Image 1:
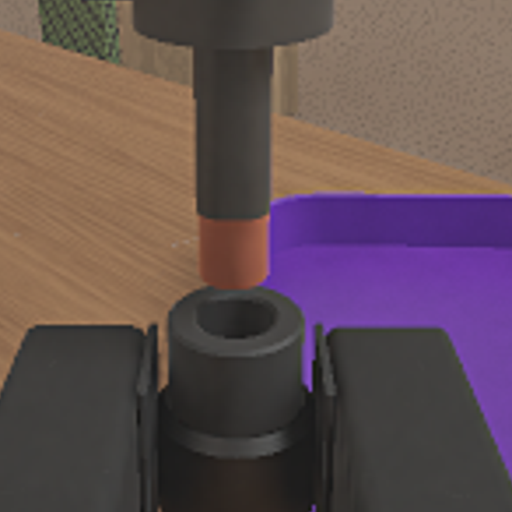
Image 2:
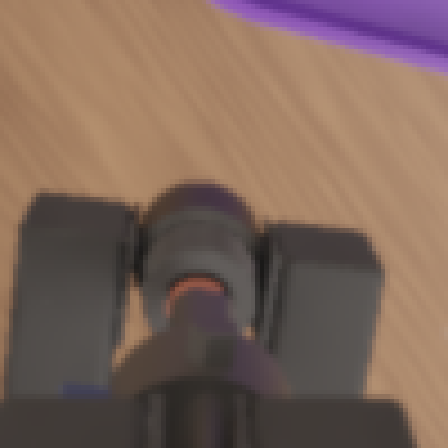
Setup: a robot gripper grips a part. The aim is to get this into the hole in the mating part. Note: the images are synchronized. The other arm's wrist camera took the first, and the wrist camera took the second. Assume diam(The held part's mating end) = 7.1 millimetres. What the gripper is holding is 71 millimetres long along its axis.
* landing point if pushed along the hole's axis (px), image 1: (233, 308)
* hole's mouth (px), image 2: (198, 303)
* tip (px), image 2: (198, 306)
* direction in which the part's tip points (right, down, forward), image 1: [0.01, 0.92, 0.39]
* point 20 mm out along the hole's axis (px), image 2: (198, 376)
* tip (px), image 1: (233, 273)
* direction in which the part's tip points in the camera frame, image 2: [0.00, -0.32, 0.95]
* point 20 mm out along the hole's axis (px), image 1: (235, 129)
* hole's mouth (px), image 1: (235, 315)
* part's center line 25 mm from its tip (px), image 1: (232, 31)
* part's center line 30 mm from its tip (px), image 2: (198, 428)
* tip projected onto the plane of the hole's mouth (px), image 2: (198, 293)

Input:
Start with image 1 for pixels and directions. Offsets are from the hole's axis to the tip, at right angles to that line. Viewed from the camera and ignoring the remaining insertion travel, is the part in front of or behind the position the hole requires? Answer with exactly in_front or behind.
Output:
behind

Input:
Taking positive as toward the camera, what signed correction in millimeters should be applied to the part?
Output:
+1.3 mm

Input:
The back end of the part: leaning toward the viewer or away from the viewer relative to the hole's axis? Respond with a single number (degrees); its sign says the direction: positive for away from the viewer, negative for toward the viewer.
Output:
0
